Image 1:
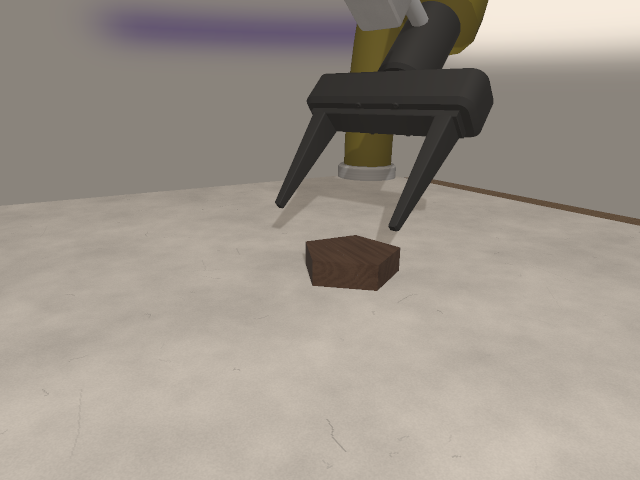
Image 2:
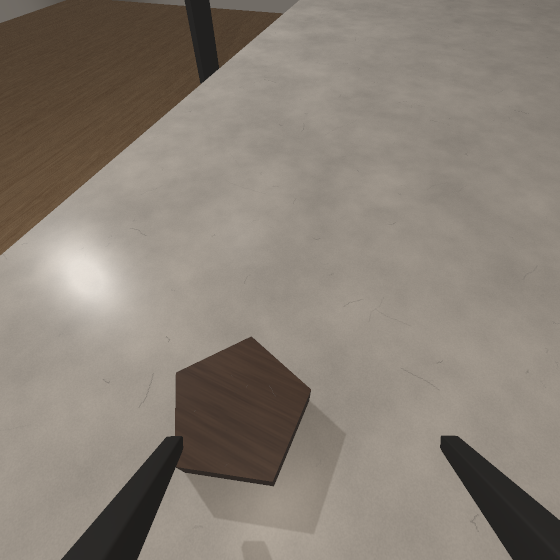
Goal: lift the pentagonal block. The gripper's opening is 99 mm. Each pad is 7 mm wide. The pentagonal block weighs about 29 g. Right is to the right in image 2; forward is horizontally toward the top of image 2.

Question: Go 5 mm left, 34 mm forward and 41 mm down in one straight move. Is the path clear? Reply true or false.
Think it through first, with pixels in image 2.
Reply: Path of the gripper's tip: [311, 442] to [293, 391]
Height above the table: 31 mm to -10 mm
After 16 mm, a finger hits the pentagonal block at [189, 428].
Answer: false
